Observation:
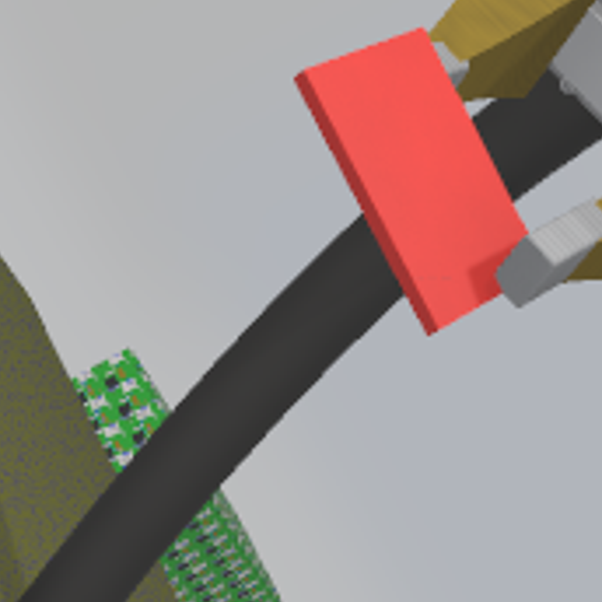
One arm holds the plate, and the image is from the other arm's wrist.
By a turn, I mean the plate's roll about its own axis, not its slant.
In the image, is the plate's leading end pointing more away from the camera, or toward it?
Toward
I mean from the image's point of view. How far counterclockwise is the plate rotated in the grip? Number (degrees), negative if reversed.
-19
